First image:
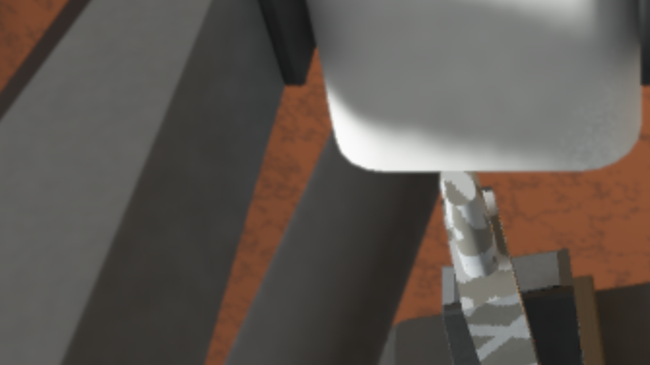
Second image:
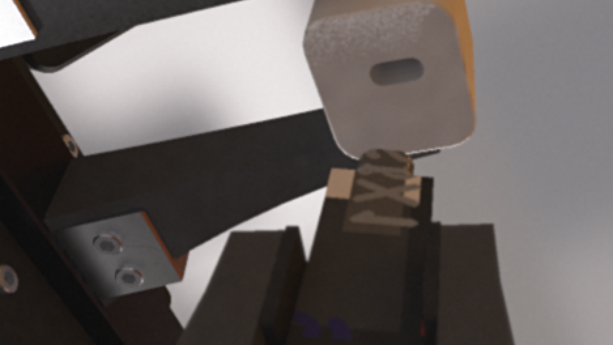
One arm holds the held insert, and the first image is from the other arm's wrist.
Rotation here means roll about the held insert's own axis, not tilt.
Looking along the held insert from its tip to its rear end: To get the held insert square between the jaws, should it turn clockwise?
yes
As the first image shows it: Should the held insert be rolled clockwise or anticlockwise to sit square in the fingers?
clockwise
